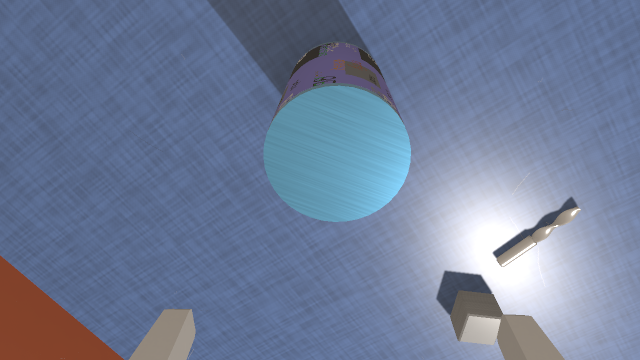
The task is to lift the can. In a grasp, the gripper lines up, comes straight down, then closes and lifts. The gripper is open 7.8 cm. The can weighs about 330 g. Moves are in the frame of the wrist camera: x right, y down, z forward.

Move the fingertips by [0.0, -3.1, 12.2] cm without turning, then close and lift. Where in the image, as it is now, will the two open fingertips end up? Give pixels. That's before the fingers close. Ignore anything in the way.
[259, 189] and [405, 190]

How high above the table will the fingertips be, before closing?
9.4 cm

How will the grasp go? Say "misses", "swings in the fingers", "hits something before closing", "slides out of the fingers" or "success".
slides out of the fingers
